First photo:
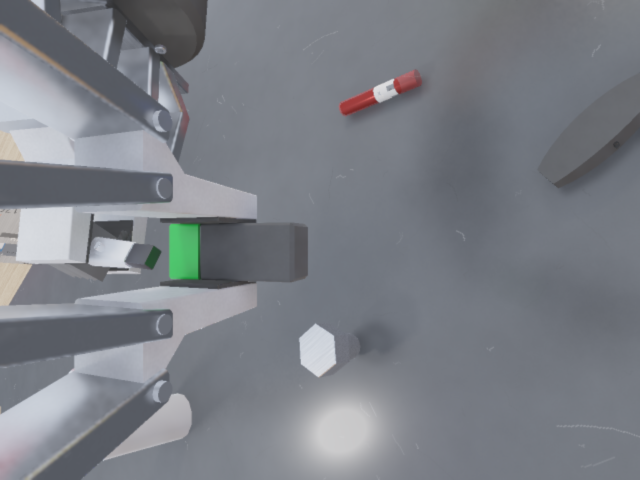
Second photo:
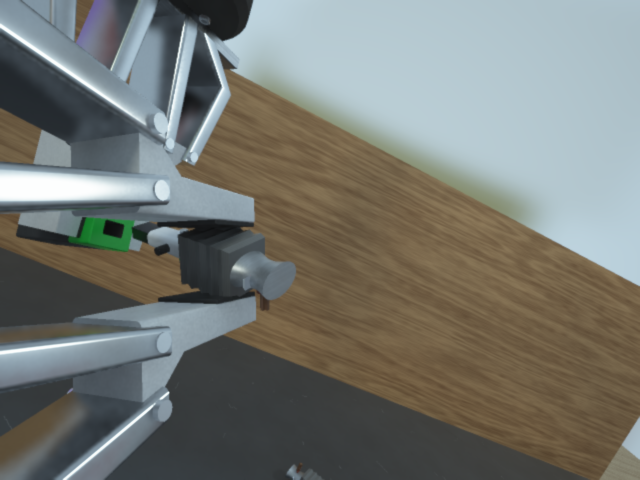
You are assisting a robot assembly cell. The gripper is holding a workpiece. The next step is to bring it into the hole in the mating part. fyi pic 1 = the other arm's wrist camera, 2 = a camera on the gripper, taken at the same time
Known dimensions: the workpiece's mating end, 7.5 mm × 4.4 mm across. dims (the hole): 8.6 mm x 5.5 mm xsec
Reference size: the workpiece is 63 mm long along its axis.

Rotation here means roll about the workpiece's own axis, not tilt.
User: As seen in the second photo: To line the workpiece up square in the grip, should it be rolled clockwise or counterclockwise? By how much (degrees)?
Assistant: 18° clockwise
